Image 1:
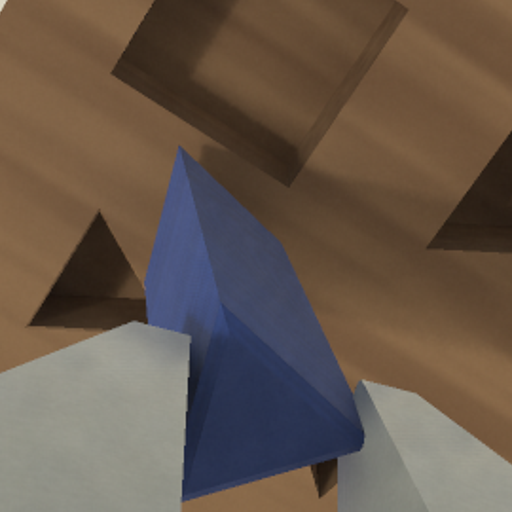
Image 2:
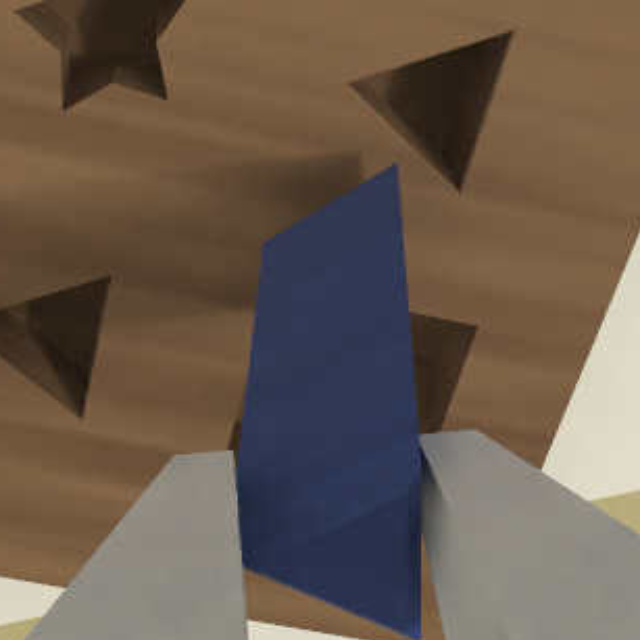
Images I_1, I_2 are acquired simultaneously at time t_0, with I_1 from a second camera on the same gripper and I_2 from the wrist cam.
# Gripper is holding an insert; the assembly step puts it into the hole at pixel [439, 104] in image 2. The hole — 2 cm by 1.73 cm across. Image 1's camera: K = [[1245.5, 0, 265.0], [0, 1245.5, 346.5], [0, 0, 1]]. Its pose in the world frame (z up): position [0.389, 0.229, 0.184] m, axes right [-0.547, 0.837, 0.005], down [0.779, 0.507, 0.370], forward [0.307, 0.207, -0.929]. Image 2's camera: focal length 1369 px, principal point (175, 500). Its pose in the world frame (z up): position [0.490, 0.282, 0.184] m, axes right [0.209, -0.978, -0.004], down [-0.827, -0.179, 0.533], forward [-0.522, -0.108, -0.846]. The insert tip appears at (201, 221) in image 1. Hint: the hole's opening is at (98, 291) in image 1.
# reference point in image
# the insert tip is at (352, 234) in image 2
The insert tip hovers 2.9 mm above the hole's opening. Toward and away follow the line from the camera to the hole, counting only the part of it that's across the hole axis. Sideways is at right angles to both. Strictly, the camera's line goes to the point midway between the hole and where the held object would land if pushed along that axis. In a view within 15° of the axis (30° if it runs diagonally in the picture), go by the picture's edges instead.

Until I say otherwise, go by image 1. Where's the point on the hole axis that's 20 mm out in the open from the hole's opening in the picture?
(80, 344)
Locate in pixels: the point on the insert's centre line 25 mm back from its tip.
(216, 277)
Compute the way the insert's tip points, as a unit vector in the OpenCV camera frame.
[-0.12, -0.35, 0.93]
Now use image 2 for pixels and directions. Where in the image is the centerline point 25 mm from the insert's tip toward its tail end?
(353, 330)
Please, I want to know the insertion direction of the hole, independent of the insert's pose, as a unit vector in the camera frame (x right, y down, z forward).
[0.00, -0.53, 0.85]
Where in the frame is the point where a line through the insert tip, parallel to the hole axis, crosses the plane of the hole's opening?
(350, 226)
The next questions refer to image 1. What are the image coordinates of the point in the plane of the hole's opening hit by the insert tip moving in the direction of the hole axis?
(202, 216)
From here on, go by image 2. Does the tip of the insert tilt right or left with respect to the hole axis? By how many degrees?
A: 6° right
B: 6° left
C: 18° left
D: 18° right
A
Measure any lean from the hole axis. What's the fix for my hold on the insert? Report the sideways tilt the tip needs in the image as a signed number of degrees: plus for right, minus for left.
-6°
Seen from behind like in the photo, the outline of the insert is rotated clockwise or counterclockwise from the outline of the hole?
counterclockwise
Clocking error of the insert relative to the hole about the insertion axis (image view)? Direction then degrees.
CCW 18 deg
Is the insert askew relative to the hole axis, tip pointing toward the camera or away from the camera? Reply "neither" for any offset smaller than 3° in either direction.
neither
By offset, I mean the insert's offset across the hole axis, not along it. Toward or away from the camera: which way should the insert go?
Toward the camera
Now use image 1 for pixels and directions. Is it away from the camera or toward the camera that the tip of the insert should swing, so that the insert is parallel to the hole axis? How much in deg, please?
3° toward
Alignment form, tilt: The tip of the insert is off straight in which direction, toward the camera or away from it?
The tip is off straight by 3° away from the camera.
